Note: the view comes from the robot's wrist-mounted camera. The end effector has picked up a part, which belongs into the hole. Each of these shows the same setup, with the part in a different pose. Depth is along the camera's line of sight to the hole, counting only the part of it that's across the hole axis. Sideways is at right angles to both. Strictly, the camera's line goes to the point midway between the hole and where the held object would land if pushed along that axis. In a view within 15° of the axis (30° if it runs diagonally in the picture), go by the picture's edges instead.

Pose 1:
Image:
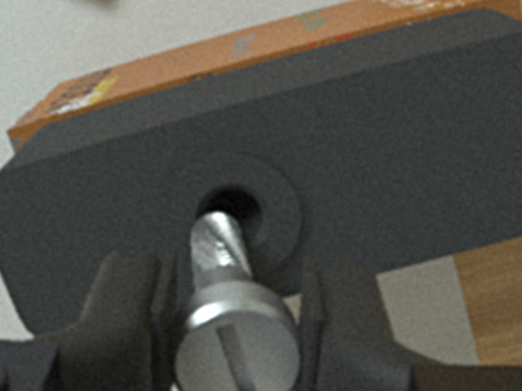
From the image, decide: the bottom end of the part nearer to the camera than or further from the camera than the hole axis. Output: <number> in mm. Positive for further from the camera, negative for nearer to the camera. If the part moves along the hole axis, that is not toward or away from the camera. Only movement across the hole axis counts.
3
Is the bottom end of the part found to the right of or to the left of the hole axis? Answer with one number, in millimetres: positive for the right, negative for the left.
-2
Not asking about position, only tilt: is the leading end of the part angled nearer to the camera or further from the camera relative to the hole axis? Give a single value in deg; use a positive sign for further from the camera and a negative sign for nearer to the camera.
3
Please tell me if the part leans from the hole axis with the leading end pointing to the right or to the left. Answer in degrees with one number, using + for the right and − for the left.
-6
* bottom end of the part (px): [215, 235]
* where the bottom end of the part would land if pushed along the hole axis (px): [215, 234]

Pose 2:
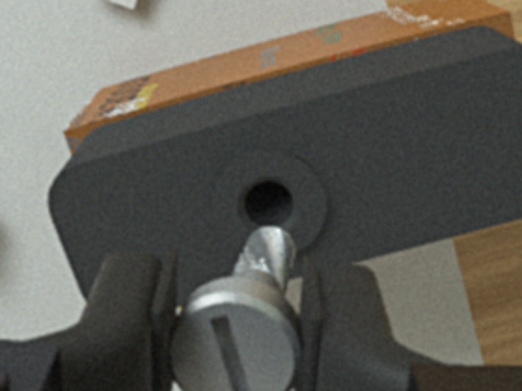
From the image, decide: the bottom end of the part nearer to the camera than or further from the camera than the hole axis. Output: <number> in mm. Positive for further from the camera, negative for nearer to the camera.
-1
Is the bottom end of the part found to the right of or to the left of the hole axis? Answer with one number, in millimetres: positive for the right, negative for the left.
0
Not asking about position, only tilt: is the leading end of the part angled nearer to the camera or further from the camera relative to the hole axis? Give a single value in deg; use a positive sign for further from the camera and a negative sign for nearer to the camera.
7
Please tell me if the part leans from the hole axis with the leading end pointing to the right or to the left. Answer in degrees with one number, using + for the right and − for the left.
6
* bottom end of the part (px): [270, 249]
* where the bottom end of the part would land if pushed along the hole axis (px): [269, 199]

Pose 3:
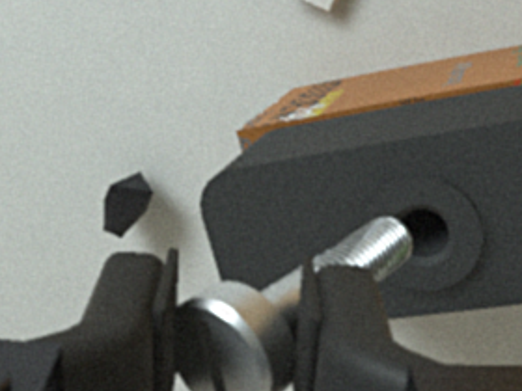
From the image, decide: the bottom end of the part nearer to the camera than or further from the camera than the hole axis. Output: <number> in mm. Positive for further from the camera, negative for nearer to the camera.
-6
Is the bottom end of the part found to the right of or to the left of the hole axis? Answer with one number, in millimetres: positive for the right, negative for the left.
-5
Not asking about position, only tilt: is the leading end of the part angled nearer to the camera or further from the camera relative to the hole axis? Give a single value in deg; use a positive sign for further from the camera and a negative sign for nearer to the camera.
-6
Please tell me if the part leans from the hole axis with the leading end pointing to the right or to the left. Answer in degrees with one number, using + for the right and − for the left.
18
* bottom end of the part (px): [389, 240]
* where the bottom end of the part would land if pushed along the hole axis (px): [408, 198]

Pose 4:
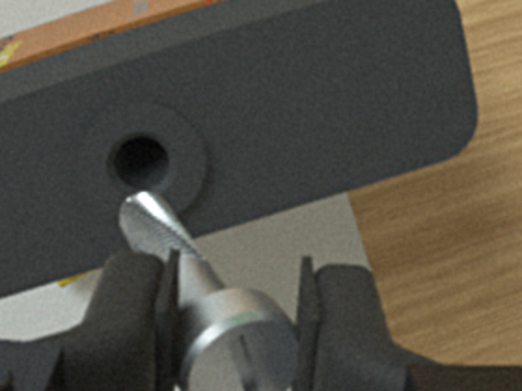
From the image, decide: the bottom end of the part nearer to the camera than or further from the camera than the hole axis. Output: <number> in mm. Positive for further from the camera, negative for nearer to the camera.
4
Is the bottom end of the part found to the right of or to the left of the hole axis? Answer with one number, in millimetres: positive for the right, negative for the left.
0
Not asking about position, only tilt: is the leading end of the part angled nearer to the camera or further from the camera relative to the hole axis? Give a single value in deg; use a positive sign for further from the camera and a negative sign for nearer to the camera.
-3
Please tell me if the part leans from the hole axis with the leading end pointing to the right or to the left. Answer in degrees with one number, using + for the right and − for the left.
-16
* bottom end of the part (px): [142, 214]
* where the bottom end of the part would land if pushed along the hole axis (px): [142, 187]

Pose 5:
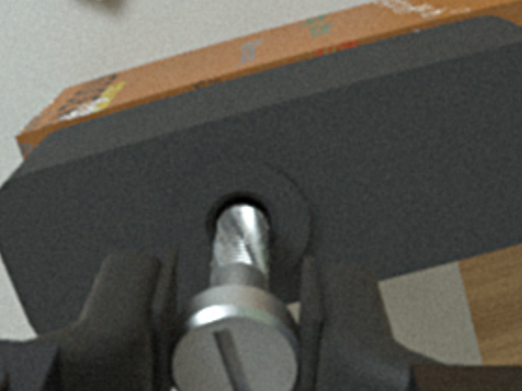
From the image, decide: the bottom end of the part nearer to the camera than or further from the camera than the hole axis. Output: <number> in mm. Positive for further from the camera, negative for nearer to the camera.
0
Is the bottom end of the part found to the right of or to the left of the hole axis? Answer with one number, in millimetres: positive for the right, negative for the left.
0
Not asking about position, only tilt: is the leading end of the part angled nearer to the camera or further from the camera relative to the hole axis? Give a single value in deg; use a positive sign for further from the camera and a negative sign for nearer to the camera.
0
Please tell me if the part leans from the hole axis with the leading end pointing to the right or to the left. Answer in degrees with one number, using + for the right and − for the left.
0
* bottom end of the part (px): [242, 228]
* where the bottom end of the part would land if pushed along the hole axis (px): [242, 225]

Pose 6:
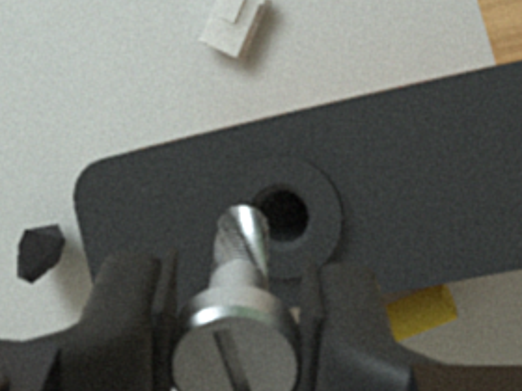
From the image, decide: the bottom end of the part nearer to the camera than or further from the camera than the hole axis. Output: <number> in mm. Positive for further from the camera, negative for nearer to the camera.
2
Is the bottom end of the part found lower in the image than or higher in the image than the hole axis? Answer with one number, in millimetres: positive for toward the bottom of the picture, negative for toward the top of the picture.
-1
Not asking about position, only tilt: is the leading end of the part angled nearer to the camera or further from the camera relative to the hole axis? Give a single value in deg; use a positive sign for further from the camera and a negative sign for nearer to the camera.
11
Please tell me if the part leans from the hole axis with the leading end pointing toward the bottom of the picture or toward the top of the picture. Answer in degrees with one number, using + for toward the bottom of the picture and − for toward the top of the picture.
-19
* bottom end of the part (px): [242, 228]
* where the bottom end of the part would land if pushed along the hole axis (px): [268, 215]

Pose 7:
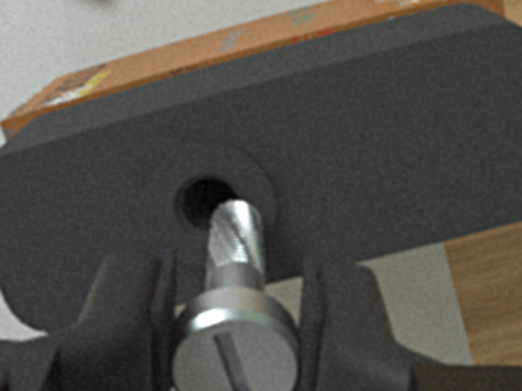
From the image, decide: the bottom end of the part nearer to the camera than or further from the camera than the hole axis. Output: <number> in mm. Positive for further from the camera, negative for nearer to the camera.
0
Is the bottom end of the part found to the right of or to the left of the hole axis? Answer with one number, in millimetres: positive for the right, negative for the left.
5
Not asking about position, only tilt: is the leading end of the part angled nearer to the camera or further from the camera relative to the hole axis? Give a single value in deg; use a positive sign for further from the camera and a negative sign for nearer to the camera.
-1
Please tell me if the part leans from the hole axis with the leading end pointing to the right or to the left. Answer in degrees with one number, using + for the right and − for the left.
-3
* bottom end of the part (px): [236, 223]
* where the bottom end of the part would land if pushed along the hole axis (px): [237, 214]

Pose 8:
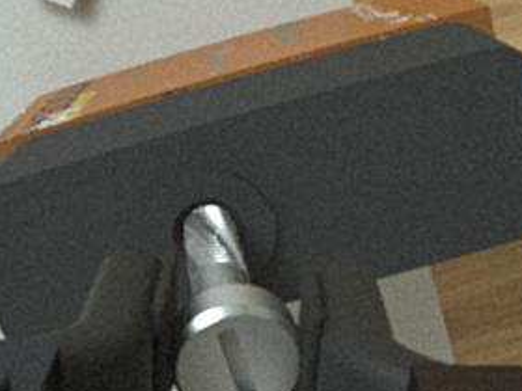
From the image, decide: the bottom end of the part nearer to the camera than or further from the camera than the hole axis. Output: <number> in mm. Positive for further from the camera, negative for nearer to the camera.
-2
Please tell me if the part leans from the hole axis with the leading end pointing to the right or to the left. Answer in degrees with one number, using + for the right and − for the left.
-7
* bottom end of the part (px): [208, 228]
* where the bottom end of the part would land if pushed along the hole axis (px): [209, 223]
